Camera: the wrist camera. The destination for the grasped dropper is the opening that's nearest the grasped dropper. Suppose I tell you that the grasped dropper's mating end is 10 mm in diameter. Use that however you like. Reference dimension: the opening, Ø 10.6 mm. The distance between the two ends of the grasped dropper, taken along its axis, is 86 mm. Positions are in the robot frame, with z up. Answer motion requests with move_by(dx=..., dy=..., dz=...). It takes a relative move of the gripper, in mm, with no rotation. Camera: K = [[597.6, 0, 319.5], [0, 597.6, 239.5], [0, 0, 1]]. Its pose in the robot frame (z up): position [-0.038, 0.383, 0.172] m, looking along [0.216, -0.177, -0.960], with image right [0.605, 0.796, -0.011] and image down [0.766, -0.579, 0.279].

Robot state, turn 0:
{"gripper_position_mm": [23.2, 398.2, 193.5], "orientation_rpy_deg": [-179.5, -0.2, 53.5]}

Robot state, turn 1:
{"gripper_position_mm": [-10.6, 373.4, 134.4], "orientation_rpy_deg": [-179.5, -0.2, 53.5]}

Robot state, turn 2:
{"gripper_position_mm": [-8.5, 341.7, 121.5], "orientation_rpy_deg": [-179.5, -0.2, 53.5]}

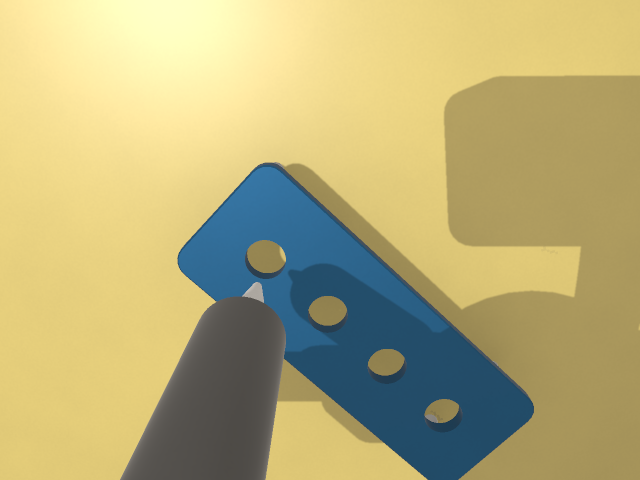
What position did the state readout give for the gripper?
[-8.5, 341.7, 121.5]
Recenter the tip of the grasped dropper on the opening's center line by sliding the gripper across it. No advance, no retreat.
move_by(dx=0.5, dy=-0.8, dz=0.0)
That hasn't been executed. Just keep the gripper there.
move_by(dx=0.0, dy=0.0, dz=0.0)
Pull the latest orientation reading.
[-179.5, -0.2, 53.5]
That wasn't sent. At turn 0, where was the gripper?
[23.2, 398.2, 193.5]
